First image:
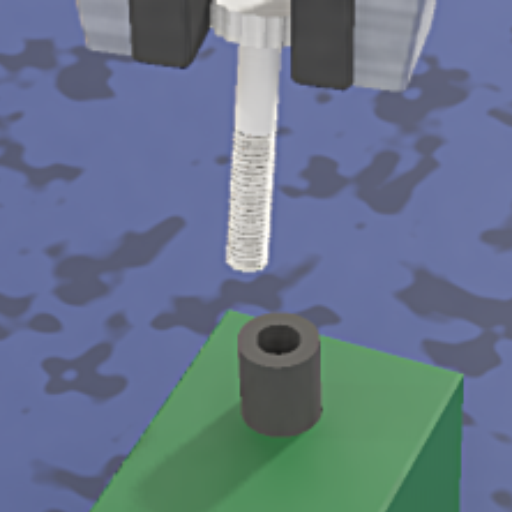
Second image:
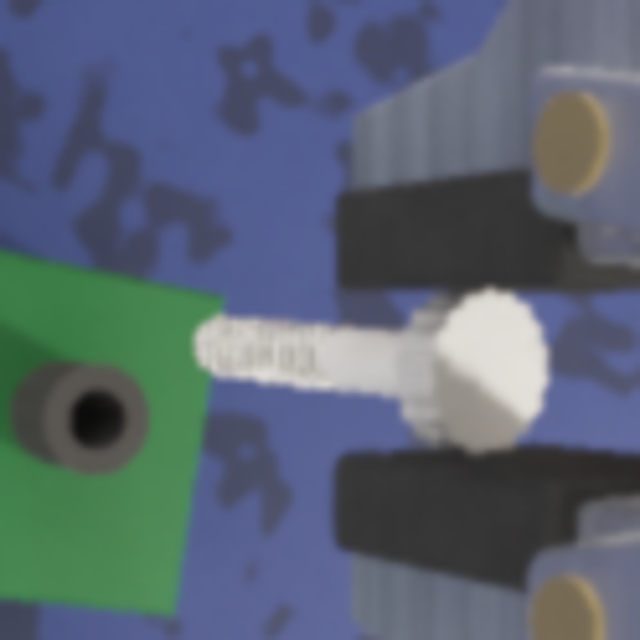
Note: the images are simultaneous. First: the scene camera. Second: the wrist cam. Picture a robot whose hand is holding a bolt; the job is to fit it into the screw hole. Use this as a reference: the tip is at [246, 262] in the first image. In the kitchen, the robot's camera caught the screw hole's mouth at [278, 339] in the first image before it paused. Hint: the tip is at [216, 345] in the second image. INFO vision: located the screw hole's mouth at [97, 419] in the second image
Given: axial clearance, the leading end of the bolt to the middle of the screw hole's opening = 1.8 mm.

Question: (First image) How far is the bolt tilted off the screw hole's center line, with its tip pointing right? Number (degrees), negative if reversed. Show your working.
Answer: Tip at [246, 262]
20 mm back along its center line: [258, 73]
If it were straight, that would be at [237, 93]
The difference has a component of 22.3 px right
At about 10.79 px/mm, that's 22.3 / 10.79 = 2.1 mm
Its back end leans asin(2.1 / 20) = 6° that way, so its tip points left
Answer: -6
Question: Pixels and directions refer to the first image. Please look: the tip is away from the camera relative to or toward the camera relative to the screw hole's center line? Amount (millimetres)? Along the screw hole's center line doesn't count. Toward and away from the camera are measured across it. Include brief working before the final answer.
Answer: The first image: tip at [246, 262], screw hole at [278, 339]
The second image: tip at [216, 345], screw hole at [97, 419]
Let g be the gap along the axis, d the offset away from the first image's camera, and s the offset to the right in the first image
s ≈ -2.7 mm
In the first image it looks 7.6 mm out along the axis: 0.75 g + 0.66 d + 0.01 s = 7.6
In the second image it looks 7.5 mm out along the axis: 0.32 g + 0.85 d + 0.43 s = 7.5
Solving: g = 1.8 mm, d = 9.5 mm
Answer: away, 9.5 mm
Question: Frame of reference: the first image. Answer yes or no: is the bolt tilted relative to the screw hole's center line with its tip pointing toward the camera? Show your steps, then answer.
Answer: Tip at [246, 262]
20 mm back along its center line: [258, 73]
If it were straight, that would be at [237, 93]
The difference has a component of 23.6 px away from the camera
At about 6.41 px/mm, that's 23.6 / 6.41 = 3.7 mm
Its back end leans asin(3.7 / 20) = 11° that way, so its tip points toward the camera
Answer: yes
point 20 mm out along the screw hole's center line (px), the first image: [271, 172]
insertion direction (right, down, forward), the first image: [-0.03, 0.67, 0.75]
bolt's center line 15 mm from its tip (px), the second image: [350, 358]
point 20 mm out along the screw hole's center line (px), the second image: [205, 438]
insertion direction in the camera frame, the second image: [-0.48, -0.03, 0.87]
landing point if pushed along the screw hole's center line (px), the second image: [207, 345]
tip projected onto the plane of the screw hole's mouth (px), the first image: [247, 276]
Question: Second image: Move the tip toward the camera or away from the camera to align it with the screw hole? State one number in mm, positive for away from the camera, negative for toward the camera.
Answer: -7.9
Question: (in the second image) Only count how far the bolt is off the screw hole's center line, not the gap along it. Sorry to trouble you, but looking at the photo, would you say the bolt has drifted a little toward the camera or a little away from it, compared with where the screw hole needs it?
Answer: away
